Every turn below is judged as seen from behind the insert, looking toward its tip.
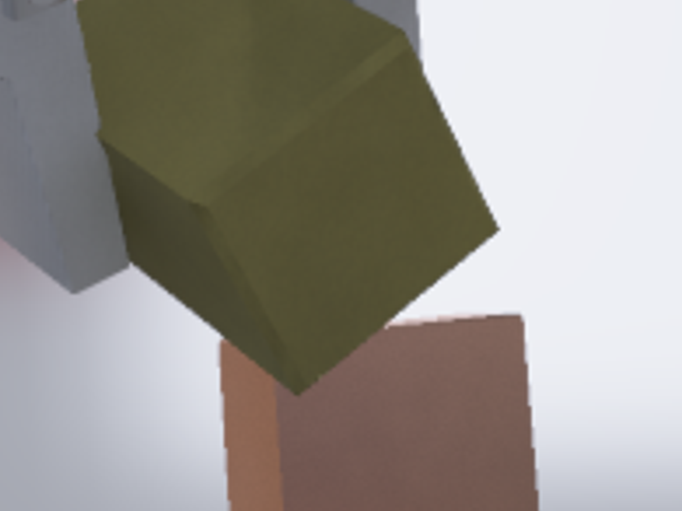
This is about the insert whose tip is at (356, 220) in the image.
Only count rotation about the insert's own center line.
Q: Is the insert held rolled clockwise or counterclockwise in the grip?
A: Clockwise
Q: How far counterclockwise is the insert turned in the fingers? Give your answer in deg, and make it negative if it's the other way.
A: -16
